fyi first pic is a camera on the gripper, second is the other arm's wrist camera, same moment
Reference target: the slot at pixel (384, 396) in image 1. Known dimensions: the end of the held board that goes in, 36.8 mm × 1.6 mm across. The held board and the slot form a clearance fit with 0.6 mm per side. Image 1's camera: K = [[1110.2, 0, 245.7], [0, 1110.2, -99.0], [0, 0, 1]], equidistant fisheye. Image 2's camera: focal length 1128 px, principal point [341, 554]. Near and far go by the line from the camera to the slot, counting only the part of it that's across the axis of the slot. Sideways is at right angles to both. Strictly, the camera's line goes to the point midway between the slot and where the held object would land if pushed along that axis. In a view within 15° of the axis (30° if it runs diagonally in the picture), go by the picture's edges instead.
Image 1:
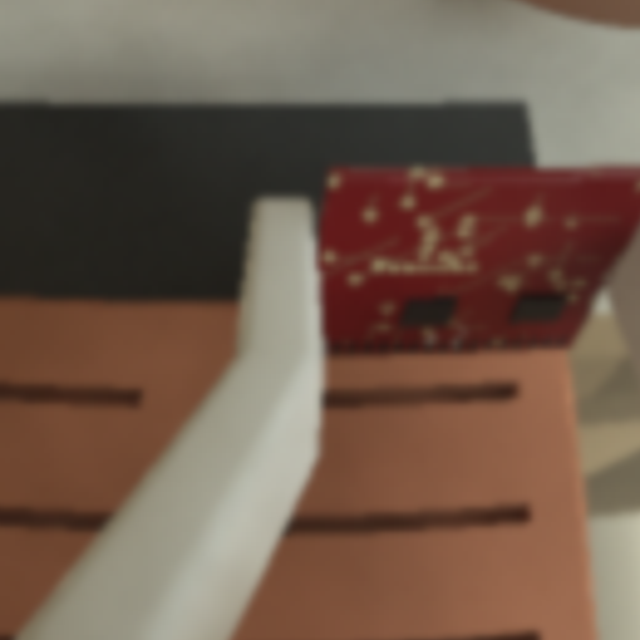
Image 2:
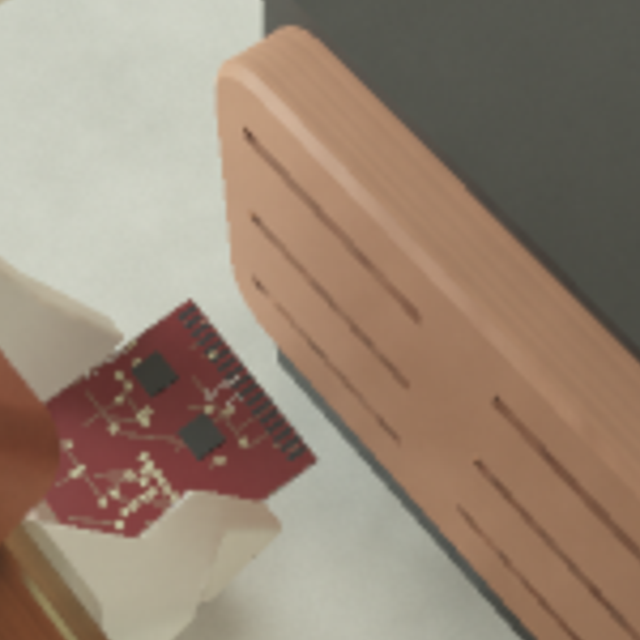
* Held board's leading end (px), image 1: [437, 349]
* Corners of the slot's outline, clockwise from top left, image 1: [246, 389], [517, 380], [519, 399], [246, 409]
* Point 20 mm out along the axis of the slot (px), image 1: [402, 354]
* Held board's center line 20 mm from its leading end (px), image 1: [467, 272]
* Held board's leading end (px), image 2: [253, 377]
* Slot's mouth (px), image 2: [324, 358]
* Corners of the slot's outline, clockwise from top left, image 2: [254, 275], [399, 437], [397, 445], [255, 285]
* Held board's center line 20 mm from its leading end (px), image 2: [156, 448]
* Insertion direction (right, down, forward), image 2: [0.78, -0.58, 0.24]
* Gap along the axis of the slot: 10.3 mm
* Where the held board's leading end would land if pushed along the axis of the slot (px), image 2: [302, 344]
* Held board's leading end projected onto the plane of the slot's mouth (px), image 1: [426, 371]
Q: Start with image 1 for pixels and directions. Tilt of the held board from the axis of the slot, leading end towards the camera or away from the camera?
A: Towards
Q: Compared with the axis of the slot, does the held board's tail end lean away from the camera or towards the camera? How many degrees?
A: 10 degrees away
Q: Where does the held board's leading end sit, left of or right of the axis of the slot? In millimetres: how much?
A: 3.7 mm right
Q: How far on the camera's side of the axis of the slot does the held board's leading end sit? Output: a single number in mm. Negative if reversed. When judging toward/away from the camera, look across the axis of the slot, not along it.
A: -5.8
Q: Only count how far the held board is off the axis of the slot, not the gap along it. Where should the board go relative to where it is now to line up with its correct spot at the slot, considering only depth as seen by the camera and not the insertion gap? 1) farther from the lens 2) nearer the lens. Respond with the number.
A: 2
